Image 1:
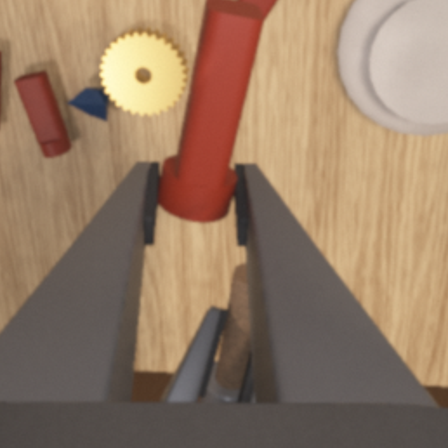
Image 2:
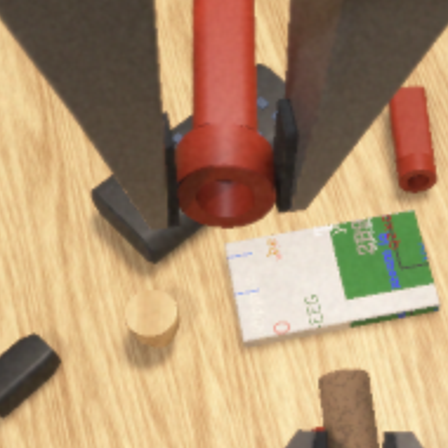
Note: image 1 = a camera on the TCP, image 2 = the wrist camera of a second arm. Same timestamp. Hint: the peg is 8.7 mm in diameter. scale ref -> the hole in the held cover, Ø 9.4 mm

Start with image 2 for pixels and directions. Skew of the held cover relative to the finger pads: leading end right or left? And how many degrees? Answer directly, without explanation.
10 degrees left

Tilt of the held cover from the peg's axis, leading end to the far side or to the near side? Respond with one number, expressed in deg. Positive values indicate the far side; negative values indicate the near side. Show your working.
Leading end at (225, 199)
30 mm back along its center line: (223, 58)
If it were straight, that would be at (209, 43)
The difference has a component of 14.2 px to the far side
At about 4.02 px/mm, that's 14.2 / 4.02 = 3.5 mm
Its rear end leans asin(3.5 / 30) = 7° that way, so its leading end points to the near side
=> -7

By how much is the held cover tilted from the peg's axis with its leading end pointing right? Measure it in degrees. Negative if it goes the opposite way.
-4

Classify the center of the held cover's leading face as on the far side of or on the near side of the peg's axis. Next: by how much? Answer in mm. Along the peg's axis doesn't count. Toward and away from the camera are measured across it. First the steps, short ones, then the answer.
Image 2: leading end at (225, 199), peg at (343, 378)
Image 1: leading end at (192, 204), peg at (250, 273)
Let g be the gap along the axis, d the offset away from image 2's camera, and s the offset to the right in image 2
s ≈ -15.8 mm
In image 2 it looks 31.1 mm out along the axis: 0.94 g - 0.35 d - 0.02 s = 31.1
In image 1 it looks 12.1 mm out along the axis: 0.79 g + 0.61 d + 0.03 s = 12.1
Solving: g = 27.3 mm, d = -14.7 mm
=> 14.7 mm to the near side

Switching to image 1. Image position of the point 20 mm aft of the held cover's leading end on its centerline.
(210, 119)

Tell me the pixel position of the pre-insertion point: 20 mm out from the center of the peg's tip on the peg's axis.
(262, 208)

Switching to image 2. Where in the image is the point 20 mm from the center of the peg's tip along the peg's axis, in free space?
(329, 271)

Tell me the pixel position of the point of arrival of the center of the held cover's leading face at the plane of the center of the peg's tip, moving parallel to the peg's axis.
(241, 356)

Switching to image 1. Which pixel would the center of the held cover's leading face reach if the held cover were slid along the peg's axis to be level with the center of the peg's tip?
(180, 301)
